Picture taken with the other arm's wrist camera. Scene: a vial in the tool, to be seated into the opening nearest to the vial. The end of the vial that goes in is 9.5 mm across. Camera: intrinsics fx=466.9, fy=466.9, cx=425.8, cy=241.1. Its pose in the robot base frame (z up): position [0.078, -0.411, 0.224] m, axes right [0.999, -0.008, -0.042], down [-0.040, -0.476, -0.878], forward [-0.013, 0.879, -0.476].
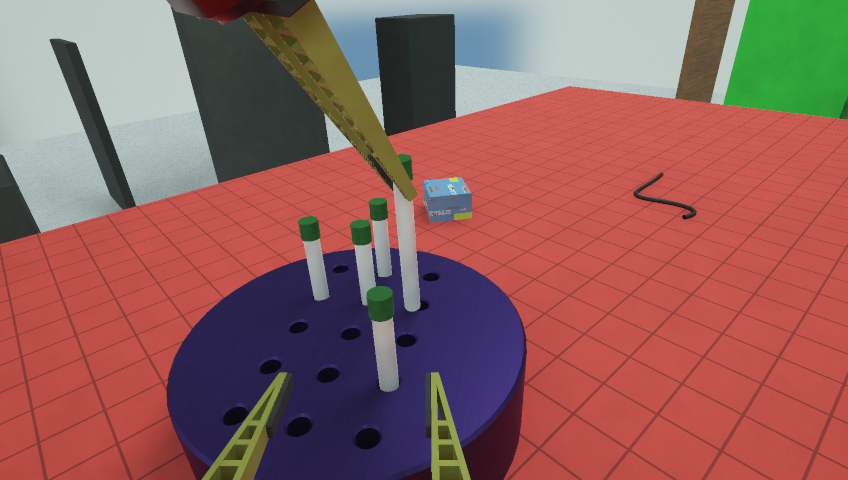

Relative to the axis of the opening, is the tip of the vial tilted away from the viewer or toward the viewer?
away
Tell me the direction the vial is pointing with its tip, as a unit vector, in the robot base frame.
[0.01, 0.04, -1.00]
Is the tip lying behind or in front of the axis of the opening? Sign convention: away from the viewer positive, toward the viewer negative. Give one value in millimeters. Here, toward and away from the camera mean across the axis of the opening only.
-2.6
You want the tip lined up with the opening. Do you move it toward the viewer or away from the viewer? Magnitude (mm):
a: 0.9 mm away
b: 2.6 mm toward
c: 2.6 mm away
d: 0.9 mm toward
c
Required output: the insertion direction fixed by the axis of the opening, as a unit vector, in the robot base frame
[0.00, 0.00, -1.00]
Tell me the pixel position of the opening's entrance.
(419, 304)
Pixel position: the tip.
(412, 306)
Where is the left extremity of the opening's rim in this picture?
(410, 304)
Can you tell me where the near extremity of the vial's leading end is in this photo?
(412, 311)
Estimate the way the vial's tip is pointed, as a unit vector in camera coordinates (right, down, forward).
[0.05, 0.86, 0.51]
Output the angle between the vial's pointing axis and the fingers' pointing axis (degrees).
29
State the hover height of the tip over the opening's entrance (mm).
0.3
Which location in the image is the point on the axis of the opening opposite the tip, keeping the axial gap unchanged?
(419, 303)
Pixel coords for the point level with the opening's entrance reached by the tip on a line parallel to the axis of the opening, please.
(412, 307)
